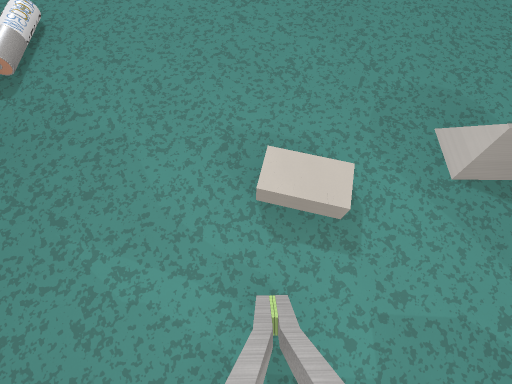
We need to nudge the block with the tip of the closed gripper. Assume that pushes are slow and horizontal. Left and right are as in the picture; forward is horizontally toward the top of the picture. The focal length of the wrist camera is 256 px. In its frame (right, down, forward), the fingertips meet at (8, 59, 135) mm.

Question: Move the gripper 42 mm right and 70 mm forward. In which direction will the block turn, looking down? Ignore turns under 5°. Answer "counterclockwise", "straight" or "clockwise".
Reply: counterclockwise

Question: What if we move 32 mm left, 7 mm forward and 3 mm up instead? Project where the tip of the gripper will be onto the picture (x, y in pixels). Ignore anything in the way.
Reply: (211, 290)

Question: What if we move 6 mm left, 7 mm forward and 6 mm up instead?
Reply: (260, 288)

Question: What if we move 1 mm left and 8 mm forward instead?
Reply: (270, 286)

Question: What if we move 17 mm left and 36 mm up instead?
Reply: (236, 302)
